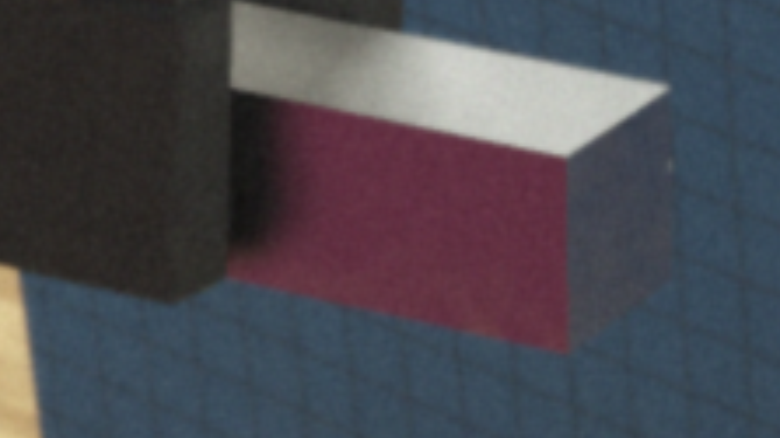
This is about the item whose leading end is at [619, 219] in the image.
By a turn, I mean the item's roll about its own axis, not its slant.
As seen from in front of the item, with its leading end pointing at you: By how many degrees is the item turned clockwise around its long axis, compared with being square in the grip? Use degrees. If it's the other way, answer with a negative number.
-5.1
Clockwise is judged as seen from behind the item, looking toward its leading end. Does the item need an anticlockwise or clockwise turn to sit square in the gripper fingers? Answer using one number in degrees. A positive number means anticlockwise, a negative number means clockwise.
5.1
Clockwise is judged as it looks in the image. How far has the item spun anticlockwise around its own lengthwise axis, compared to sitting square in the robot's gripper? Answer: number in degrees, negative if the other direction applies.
5.1
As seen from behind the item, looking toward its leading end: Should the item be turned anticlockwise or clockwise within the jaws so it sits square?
Anticlockwise
